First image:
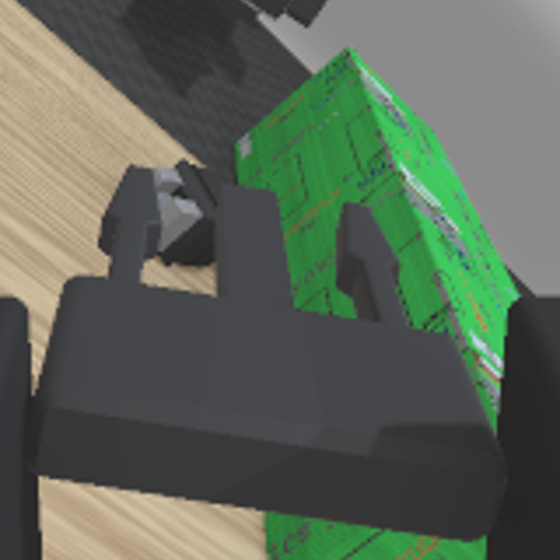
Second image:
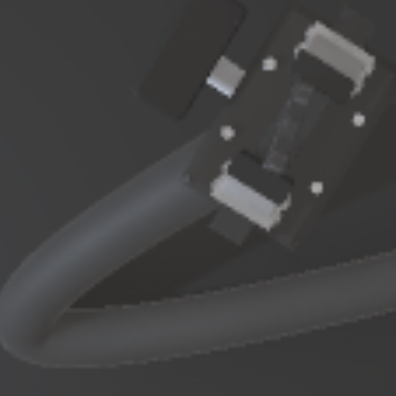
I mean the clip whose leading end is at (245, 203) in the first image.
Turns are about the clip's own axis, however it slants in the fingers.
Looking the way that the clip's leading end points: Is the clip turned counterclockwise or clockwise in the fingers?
Clockwise
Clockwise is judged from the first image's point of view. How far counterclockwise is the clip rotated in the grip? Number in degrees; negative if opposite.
-11
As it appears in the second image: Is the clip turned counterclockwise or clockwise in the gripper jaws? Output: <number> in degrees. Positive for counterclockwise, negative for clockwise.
11
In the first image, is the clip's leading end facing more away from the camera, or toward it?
Away
